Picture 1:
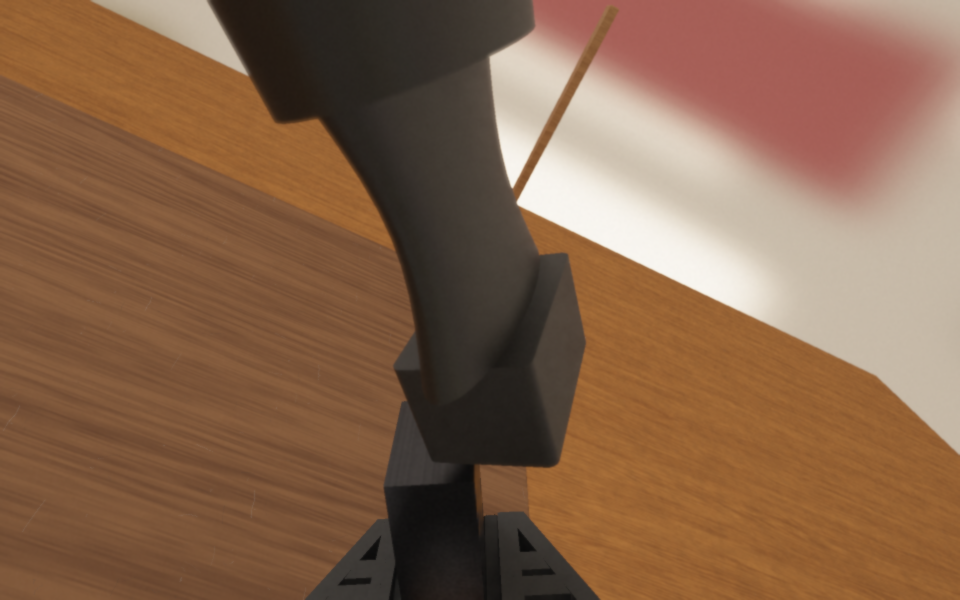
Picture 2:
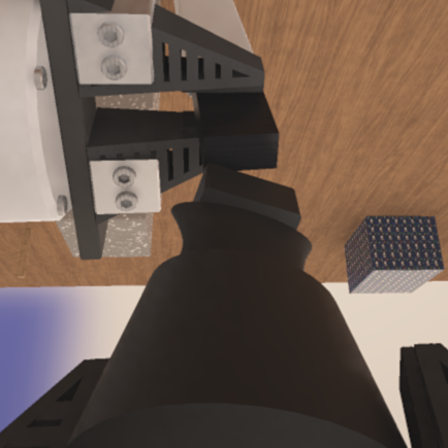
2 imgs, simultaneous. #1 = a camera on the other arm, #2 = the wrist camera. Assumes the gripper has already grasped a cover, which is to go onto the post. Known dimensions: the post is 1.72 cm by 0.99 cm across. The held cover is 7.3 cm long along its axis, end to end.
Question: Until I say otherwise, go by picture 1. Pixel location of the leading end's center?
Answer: (515, 396)
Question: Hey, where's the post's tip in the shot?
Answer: (433, 436)
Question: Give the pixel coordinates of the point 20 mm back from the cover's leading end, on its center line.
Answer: (470, 245)
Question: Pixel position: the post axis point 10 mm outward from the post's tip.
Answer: (425, 363)
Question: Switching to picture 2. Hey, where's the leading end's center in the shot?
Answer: (242, 201)
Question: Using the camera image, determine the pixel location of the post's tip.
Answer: (241, 153)
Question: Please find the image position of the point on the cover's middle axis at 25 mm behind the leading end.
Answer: (244, 262)
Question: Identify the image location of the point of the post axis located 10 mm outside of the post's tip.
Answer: (248, 178)
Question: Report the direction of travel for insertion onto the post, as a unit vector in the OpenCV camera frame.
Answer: [-0.21, -0.53, 0.82]
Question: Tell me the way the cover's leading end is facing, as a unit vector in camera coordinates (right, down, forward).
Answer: [-0.09, -0.36, 0.93]
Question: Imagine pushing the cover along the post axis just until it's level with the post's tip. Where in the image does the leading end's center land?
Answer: (239, 188)
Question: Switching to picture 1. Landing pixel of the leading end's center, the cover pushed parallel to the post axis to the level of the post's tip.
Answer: (516, 433)
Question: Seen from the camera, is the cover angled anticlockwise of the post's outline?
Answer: No
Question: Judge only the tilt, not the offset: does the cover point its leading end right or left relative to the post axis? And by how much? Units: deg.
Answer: 11° right
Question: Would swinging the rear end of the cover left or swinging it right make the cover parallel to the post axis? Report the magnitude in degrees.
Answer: 11° right
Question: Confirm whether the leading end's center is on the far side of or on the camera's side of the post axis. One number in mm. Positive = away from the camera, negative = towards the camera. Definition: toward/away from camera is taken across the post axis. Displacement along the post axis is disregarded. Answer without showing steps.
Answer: -0.7
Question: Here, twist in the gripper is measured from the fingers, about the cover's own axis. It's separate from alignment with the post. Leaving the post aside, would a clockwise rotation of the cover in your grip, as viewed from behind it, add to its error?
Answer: Yes
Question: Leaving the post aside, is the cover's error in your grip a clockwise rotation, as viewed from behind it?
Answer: Yes
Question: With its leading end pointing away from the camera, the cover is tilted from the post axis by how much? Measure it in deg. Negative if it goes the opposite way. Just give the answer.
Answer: 7
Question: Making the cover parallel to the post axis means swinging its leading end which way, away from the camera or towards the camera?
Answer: towards
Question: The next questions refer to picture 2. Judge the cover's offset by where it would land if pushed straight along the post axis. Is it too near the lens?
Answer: No
